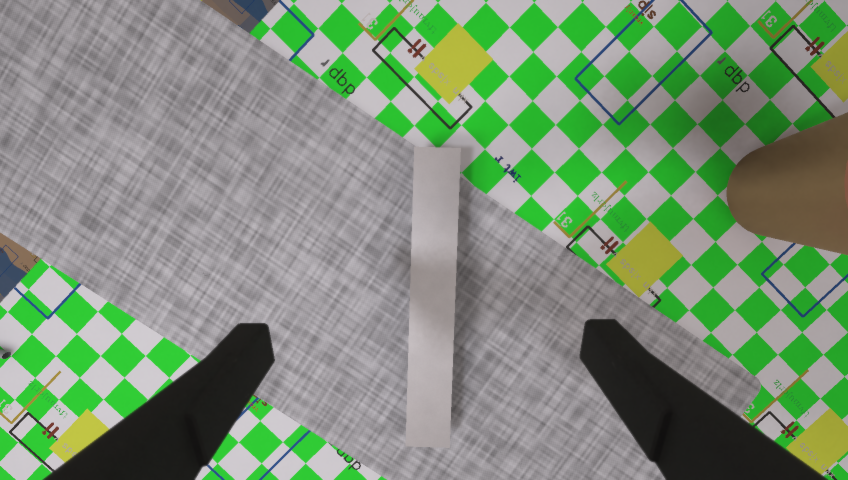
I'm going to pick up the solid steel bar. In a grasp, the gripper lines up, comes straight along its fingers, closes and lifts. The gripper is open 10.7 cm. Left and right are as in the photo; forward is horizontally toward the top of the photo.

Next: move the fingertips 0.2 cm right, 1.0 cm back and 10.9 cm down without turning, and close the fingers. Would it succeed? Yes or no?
Yes
